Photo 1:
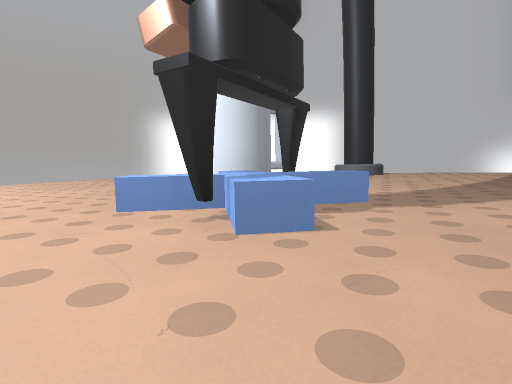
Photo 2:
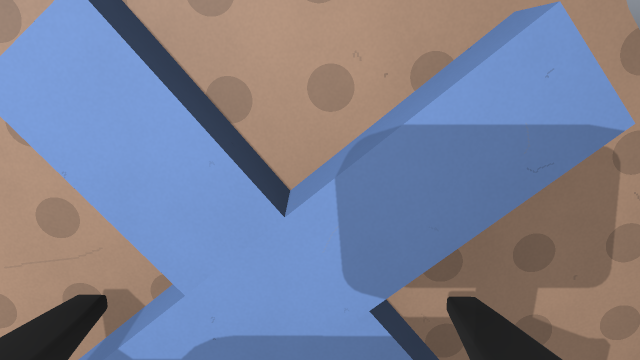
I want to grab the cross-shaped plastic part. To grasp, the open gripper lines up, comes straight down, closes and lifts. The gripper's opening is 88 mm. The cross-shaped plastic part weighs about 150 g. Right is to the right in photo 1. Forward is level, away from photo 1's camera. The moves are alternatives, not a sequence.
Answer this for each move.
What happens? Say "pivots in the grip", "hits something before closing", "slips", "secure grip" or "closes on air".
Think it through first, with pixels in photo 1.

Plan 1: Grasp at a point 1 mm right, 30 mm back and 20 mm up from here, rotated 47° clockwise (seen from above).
Open fingertips: [168, 159] and [336, 157]
Their height above the table: 28 mm
Way in: clear.
Between the pads: nothing. They close 9 mm short of it.
Answer: closes on air

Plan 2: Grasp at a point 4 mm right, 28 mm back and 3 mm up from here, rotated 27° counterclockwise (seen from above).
Open fingertips: [255, 201] and [265, 185]
Their height above the table: 11 mm
Way in: a finger hits the cross-shaped plastic part at [262, 173].
Answer: hits something before closing

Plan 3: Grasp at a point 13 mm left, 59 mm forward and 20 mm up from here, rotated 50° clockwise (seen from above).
Open fingertips: [183, 161] and [291, 159]
Their height above the table: 28 mm
Way in: clear.
Between the pads: nothing. They close 9 mm short of it.
Answer: closes on air

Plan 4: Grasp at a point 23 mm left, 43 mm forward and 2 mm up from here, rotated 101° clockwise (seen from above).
Open fingertips: [191, 182] and [270, 186]
Their height above the table: 10 mm
Way in: a finger hits the cross-shaped plastic part at [273, 172].
Answer: hits something before closing

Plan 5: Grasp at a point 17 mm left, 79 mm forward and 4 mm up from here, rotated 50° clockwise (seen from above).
Open fingertips: [185, 180] and [284, 178]
Their height above the table: 12 mm
Way in: clear.
The fingers overlap it by 8 mm from their tips.
Width at the pads: 29 mm
Once gripped, the pads press on it head-on.
Weight: about 150 g
Center of mass: [247, 188], 76 mm horizontally from the middle of where it's gripped
The pads can hold that.
Answer: secure grip
